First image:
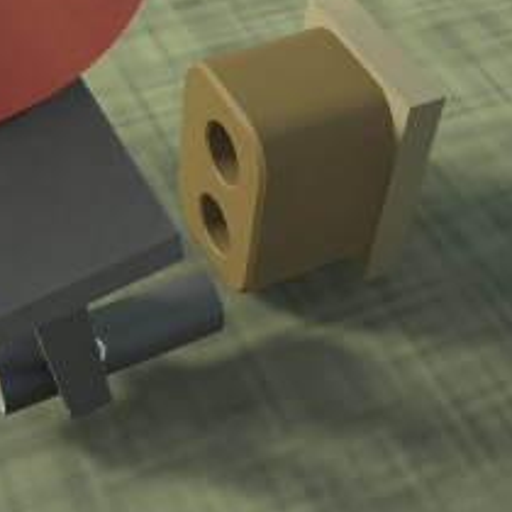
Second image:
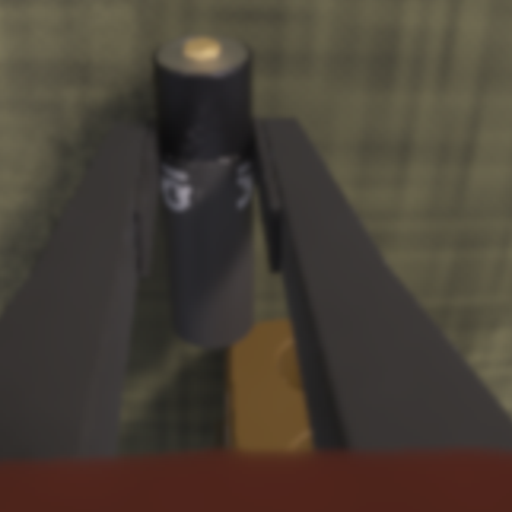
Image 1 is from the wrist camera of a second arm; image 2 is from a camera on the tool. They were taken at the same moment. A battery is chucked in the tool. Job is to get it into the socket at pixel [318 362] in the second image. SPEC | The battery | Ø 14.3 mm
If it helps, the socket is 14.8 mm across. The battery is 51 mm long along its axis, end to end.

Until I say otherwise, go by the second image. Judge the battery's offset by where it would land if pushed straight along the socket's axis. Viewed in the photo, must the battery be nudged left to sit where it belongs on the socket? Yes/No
No
